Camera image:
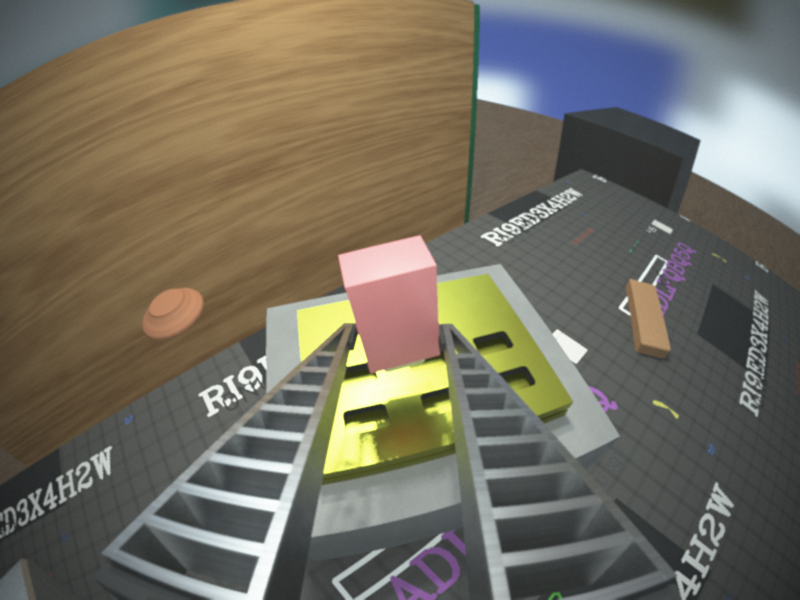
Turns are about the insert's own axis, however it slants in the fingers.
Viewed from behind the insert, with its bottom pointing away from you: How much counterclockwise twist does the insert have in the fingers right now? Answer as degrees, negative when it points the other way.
+16
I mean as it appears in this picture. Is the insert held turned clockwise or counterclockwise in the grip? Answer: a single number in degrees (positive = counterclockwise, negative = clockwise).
+16
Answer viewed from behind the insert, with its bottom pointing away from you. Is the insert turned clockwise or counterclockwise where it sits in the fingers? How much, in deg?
Counterclockwise, 16 deg
